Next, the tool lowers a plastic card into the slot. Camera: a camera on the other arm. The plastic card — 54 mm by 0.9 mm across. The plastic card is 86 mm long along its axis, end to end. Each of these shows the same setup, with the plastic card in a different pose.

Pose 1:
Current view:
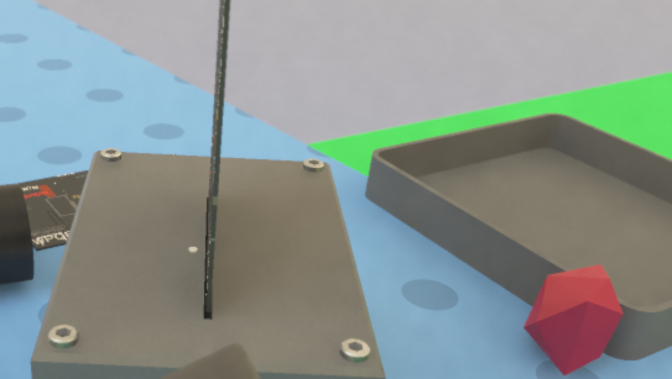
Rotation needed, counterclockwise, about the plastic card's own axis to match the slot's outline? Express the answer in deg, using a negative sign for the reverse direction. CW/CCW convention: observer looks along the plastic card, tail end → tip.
0

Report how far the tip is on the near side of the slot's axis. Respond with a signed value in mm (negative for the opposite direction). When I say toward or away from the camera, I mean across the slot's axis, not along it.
0.0
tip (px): [209, 246]
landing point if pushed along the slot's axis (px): [209, 251]

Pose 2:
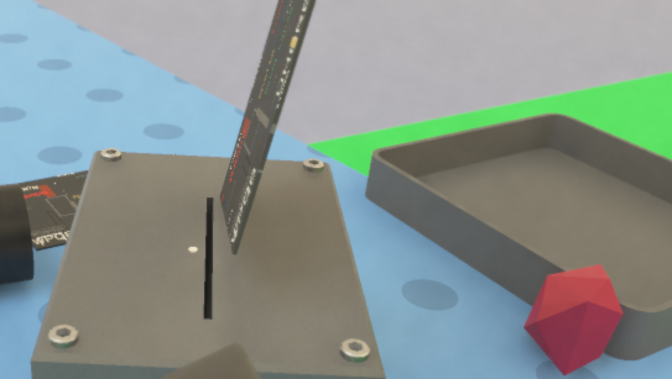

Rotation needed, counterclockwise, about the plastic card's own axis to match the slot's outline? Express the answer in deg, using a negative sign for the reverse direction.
0

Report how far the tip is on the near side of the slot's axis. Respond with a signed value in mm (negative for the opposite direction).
-0.9
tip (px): [226, 222]
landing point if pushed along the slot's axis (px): [224, 250]
